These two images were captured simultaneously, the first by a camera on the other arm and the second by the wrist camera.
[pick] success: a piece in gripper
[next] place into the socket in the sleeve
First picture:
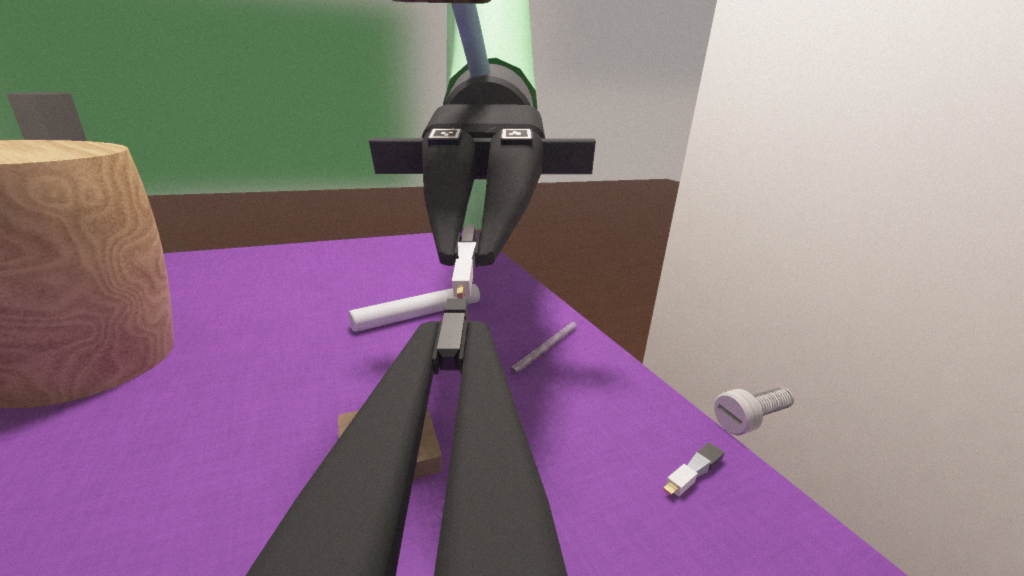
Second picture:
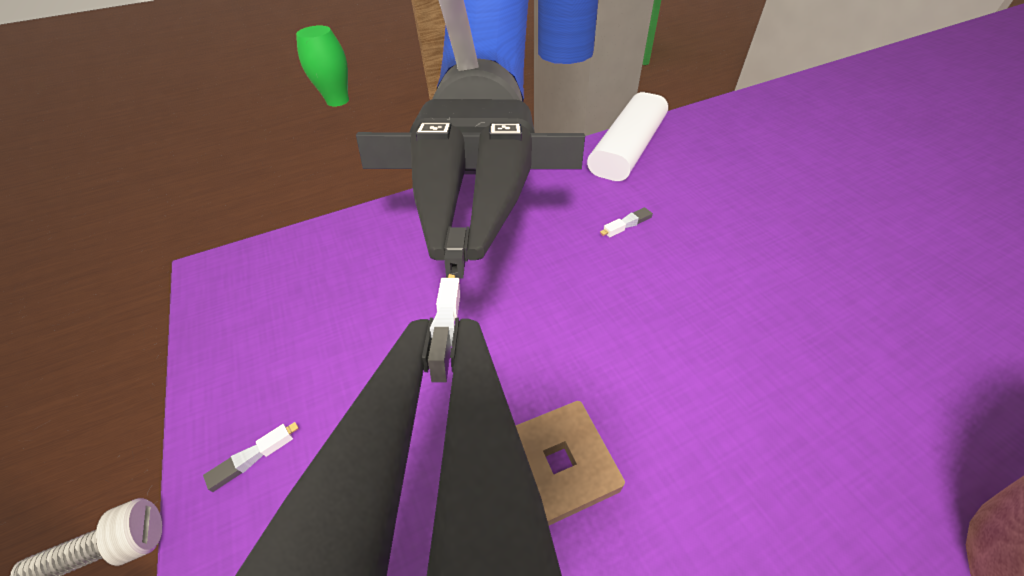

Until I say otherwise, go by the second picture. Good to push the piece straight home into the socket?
Yes. It's lined up and straight, so push it straight in.
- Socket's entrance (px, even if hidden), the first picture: (458, 309)
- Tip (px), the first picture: (459, 297)
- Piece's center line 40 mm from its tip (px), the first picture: (469, 237)
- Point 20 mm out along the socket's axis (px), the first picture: (463, 273)
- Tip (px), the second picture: (452, 278)
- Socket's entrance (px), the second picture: (453, 268)
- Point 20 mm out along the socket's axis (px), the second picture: (448, 303)
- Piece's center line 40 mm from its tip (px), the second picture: (438, 363)
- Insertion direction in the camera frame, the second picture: [-0.03, -0.60, 0.80]
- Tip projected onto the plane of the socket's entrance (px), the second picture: (453, 268)
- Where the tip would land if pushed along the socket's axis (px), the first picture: (458, 309)
